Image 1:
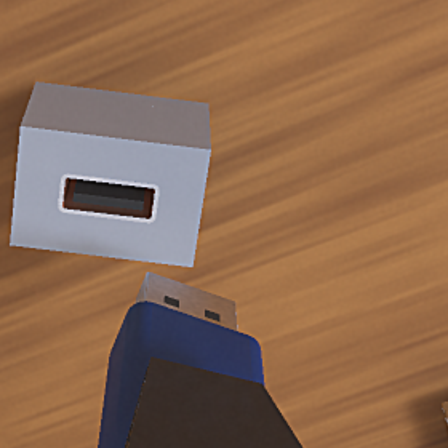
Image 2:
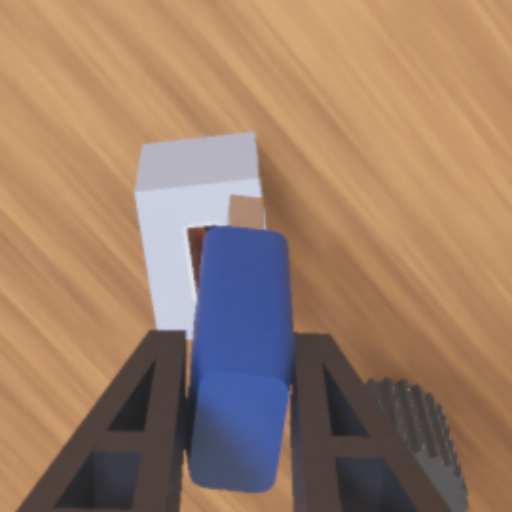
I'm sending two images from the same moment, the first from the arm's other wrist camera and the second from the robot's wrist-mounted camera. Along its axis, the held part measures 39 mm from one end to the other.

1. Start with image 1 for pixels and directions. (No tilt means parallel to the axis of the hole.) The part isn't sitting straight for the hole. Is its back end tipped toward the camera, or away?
Toward

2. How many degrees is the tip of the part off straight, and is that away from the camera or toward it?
2°, away from the camera

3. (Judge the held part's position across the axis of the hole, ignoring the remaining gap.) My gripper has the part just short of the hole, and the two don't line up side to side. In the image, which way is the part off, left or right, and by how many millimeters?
Right, 11.0 mm

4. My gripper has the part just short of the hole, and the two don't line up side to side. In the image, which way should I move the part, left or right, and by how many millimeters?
Left, 11.0 mm

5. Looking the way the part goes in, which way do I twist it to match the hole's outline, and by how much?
Counterclockwise, 13°

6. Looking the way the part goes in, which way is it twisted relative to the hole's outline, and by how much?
Clockwise, 13°

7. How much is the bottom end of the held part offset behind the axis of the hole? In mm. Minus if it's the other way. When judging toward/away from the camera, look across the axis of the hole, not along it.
6.8

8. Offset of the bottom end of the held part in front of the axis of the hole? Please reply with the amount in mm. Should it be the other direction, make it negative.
-6.8

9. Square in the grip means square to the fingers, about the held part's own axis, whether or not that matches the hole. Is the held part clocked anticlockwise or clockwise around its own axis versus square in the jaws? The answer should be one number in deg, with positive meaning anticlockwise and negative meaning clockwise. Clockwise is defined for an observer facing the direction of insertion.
-6

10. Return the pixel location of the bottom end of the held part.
[185, 300]

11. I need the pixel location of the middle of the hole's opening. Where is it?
[108, 198]

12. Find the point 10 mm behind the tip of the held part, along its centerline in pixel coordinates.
[185, 342]

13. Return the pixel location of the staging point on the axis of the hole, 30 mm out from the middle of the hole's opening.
[91, 318]

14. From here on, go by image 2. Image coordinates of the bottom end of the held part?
[241, 235]

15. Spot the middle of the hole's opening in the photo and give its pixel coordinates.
[207, 262]

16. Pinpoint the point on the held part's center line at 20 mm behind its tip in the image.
[239, 322]

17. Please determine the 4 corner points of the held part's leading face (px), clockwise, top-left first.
[229, 193], [263, 196], [252, 276], [219, 272]

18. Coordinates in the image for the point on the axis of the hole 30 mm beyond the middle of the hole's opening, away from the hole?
[204, 389]

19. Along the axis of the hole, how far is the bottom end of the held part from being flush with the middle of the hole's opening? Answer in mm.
13.6 mm

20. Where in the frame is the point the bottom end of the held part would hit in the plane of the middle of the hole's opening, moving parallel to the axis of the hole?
[239, 189]

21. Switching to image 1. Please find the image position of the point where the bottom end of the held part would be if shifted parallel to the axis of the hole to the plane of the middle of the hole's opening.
[185, 247]

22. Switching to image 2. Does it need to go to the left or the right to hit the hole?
left

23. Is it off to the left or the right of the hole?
right

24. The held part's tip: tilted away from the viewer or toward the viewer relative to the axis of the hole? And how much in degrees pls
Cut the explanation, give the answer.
Toward, 1°
